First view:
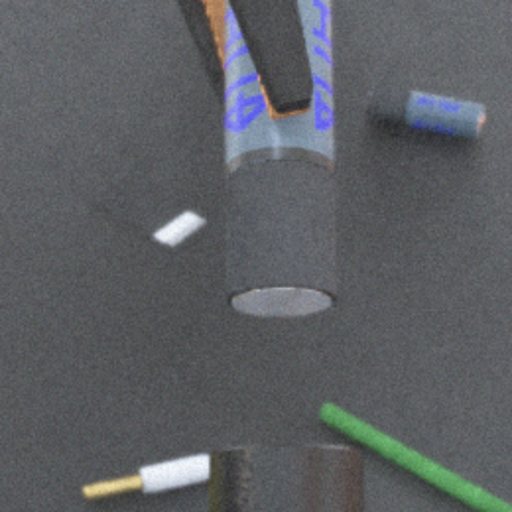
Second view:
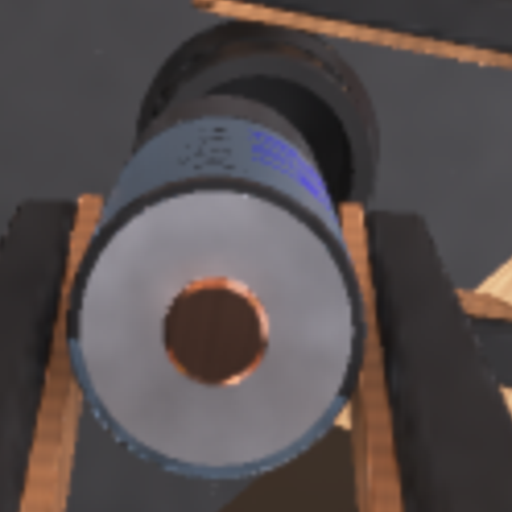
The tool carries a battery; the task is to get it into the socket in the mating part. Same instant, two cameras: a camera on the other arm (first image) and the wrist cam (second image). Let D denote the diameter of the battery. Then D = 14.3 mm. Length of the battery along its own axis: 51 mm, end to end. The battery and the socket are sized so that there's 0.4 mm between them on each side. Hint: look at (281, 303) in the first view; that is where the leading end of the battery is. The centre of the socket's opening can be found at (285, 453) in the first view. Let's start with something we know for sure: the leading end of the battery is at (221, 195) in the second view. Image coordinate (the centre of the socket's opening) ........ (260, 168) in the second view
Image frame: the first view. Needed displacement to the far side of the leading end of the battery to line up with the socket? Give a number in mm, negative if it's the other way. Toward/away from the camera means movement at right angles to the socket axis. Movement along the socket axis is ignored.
-3

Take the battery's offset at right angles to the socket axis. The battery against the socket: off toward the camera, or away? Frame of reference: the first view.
away

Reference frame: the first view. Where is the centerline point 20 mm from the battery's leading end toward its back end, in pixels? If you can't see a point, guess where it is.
(279, 157)

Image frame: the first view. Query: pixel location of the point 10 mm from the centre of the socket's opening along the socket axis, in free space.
(284, 373)

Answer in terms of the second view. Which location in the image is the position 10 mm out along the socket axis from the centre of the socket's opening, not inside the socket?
(262, 183)

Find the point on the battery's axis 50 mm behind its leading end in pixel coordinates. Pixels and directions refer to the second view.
(215, 328)

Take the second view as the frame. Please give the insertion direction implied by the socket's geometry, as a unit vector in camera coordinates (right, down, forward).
[0.04, 0.05, 1.00]

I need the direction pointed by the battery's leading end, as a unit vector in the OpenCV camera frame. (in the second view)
[0.05, 0.05, 1.00]

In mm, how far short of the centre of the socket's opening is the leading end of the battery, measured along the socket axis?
20 mm

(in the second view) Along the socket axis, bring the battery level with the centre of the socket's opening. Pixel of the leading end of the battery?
(221, 164)

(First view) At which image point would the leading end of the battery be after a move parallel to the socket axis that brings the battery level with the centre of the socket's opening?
(283, 456)

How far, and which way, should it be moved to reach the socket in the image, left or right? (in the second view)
3 mm right

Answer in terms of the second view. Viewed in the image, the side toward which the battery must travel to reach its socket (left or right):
Right
